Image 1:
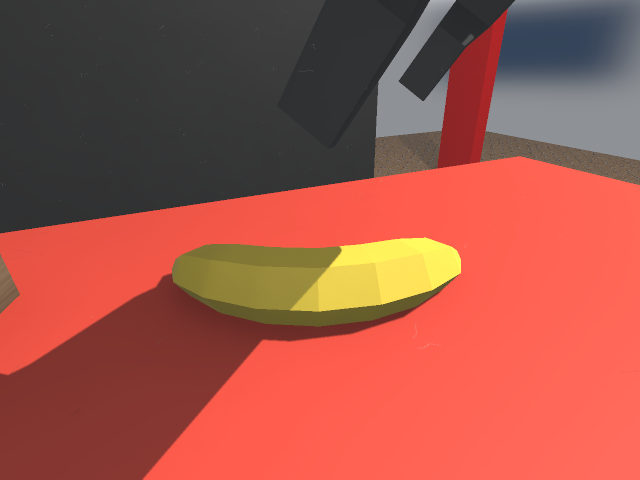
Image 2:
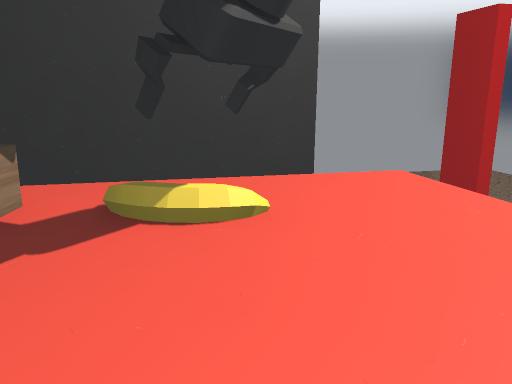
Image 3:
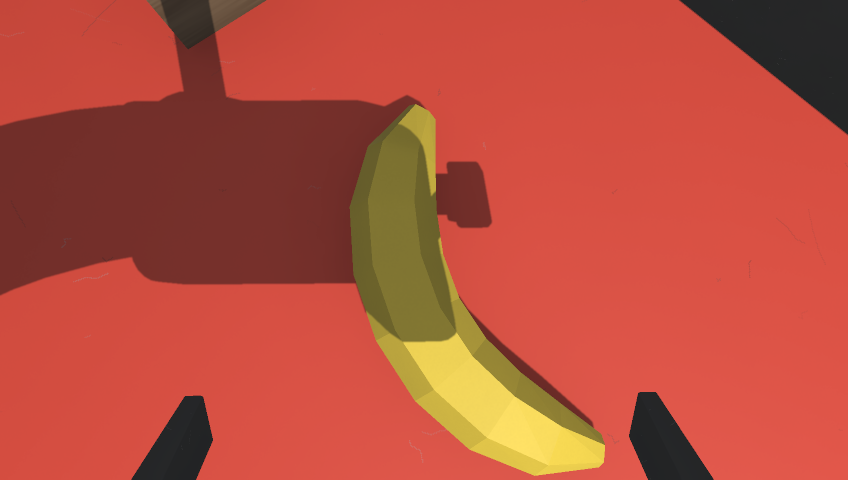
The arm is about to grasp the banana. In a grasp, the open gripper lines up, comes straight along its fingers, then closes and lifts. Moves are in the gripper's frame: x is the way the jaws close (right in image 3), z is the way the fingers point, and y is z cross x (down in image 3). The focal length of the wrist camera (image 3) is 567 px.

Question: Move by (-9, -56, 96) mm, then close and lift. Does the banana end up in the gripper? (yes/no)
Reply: no

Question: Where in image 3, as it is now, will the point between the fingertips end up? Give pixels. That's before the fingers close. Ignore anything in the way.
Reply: (391, 82)

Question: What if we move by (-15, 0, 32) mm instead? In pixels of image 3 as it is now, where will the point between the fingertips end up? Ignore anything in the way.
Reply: (366, 334)

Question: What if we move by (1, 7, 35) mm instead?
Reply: (426, 347)

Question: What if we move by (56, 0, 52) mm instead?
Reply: (600, 292)

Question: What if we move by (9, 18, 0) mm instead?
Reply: (459, 472)

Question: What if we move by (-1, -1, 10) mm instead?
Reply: (415, 383)

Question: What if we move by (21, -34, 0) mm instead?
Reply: (523, 289)

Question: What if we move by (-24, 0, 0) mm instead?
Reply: (316, 418)
